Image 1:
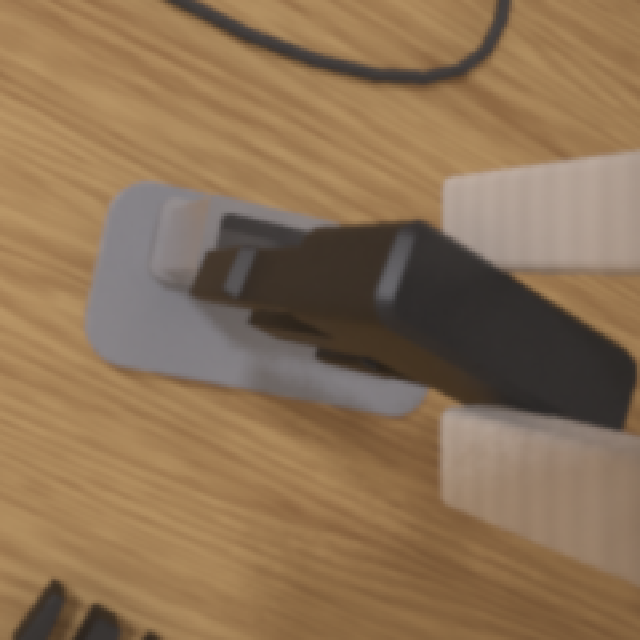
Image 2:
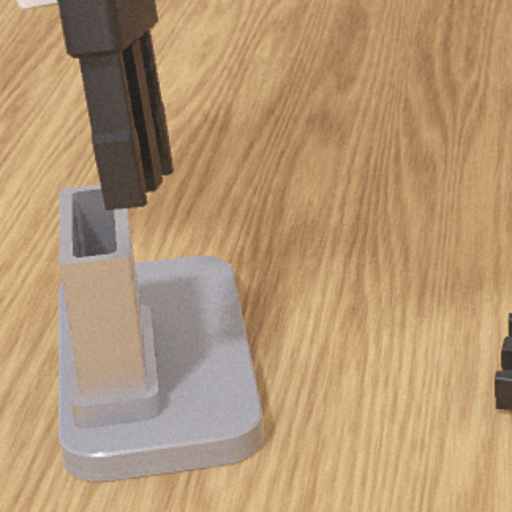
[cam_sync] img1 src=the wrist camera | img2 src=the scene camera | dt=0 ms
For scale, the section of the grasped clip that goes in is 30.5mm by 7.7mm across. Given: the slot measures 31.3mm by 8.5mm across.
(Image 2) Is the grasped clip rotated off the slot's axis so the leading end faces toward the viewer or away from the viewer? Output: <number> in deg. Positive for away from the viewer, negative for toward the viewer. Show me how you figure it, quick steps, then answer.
If it were straight, the grasped clip would be seen about 66° from end-on
It's seen about 77° from end-on
Its tail end leans 77 - 66 = 11° away from the viewer, so its leading end points toward the viewer
Final answer: -11
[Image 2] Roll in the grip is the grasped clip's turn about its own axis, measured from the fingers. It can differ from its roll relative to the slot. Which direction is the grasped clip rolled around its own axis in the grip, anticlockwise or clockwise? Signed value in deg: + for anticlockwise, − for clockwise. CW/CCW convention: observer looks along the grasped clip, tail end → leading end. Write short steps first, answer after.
Across its leading end, its midline runs from (121, 192) to (160, 188)
Square in the fingers, that would run from (121, 194) to (160, 186)
So it's rolled about 24° clockwise
Final answer: -24
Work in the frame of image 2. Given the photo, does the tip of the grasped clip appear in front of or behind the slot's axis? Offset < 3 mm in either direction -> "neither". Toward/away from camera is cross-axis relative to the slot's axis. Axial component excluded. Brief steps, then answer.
Image 2: leading end at (141, 190), slot at (93, 221)
Image 1: leading end at (269, 308), slot at (303, 254)
Let g be the gap along the axis, d the offset away from image 2's camera, and s the offset to the right in image 2
s ≈ 10.0 mm
In image 2 it looks 4.8 mm out along the axis: 0.91 g + 0.42 d - 0.01 s = 4.8
In image 1 it looks -5.3 mm out along the axis: 0.39 g + 0.9 d - 0.17 s = -5.3
Solving: g = 9.0 mm, d = -7.9 mm
Final answer: In front
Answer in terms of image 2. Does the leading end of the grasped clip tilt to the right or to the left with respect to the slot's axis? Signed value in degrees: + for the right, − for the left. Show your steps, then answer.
Leading end at (141, 190)
30 mm back along its center line: (114, 37)
If it were straight, that would be at (122, 44)
The difference has a component of 6.3 px to the left
At about 5.37 px/mm, that's 6.3 / 5.37 = 1.2 mm
Its tail end leans asin(1.2 / 30) = 2° that way, so its leading end points to the right
Final answer: +2
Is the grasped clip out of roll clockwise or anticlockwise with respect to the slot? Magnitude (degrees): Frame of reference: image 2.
14° clockwise
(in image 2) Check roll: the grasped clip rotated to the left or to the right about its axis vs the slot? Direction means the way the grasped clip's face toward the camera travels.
Left
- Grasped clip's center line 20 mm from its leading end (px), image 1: (351, 318)
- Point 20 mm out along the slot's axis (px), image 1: (359, 254)
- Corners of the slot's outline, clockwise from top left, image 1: (222, 210), (390, 249), (381, 297), (212, 260)
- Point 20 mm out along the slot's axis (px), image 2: (80, 128)
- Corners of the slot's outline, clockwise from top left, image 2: (71, 192), (112, 187), (117, 252), (72, 258)
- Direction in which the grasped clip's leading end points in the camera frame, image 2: [0.13, 0.95, 0.27]
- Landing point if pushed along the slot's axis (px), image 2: (146, 231)
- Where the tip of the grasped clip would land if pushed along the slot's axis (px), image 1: (250, 304)
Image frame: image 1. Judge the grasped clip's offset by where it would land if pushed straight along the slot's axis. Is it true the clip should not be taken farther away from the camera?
No
